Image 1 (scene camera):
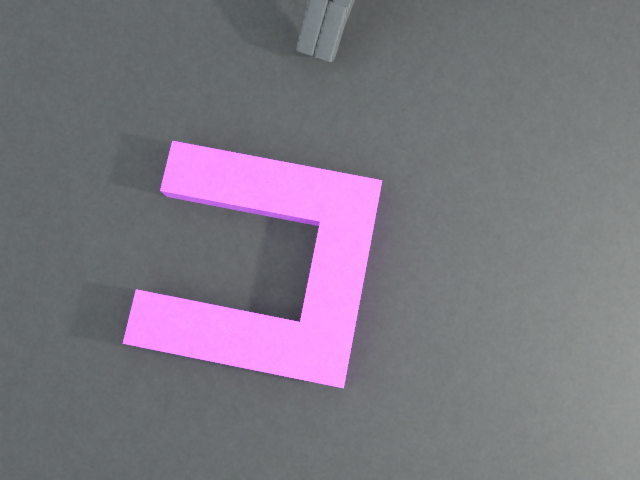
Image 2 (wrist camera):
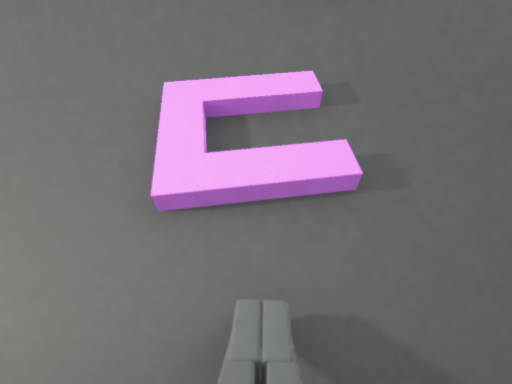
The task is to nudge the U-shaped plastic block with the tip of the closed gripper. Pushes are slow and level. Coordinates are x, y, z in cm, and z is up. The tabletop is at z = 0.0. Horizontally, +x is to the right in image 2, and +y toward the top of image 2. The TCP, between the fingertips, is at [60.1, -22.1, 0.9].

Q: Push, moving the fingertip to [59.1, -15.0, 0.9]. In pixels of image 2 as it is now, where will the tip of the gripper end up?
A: [239, 171]

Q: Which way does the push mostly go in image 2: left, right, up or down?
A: up

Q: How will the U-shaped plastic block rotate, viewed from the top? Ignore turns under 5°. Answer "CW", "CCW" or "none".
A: none
